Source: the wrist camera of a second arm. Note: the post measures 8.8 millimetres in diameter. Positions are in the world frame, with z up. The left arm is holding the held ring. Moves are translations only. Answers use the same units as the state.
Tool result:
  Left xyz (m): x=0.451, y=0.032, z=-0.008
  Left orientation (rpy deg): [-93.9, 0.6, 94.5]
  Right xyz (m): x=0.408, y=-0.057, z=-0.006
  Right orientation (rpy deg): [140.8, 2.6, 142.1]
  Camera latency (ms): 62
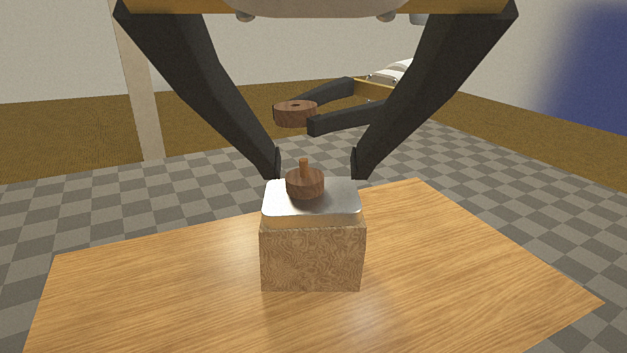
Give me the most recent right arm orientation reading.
[140.8, 2.6, 142.1]
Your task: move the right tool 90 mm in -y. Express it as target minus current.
x=0.000, y=-0.090, z=0.000
